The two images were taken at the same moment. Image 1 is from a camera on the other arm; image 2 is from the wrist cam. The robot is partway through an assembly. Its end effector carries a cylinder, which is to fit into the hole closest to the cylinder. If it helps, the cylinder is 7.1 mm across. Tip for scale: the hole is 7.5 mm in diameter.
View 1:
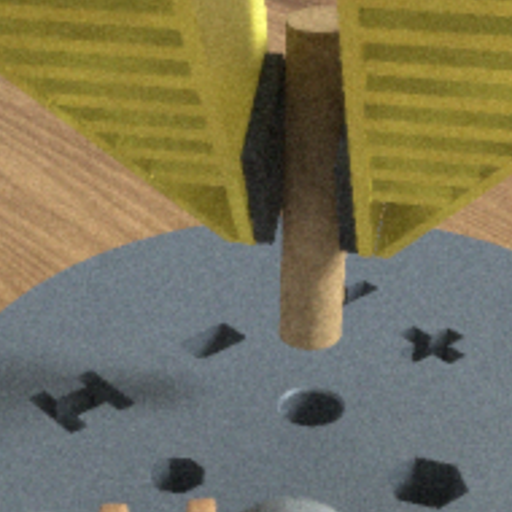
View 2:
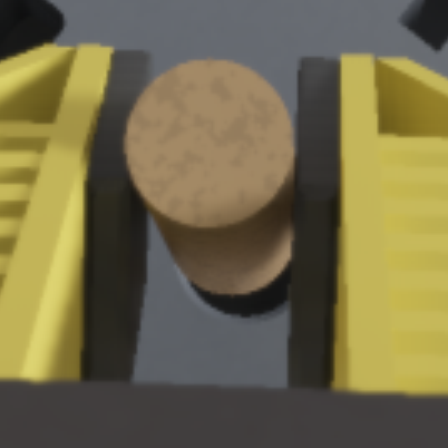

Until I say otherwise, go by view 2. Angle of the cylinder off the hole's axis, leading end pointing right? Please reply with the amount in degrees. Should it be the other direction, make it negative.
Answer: 0.4
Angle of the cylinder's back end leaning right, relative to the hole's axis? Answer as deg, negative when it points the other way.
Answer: -0.4
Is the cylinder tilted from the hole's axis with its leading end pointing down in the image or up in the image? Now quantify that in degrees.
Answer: down, 0.2°
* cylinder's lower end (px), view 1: (310, 333)
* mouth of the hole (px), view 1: (311, 406)
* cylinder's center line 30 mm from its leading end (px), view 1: (321, 71)
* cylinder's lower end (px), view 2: (231, 228)
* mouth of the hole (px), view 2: (245, 251)
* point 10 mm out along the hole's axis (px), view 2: (242, 234)
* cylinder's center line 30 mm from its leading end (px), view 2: (213, 157)
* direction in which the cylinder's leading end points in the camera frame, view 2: [-0.01, 0.28, 0.96]
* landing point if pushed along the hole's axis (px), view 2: (234, 246)
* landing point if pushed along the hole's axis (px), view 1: (306, 404)
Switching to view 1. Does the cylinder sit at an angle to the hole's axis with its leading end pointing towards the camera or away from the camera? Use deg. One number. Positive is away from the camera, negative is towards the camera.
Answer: -0.3
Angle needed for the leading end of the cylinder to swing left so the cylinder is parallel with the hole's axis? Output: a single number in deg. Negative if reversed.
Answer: 0.4
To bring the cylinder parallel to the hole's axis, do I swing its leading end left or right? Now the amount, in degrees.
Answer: left, 0.4°
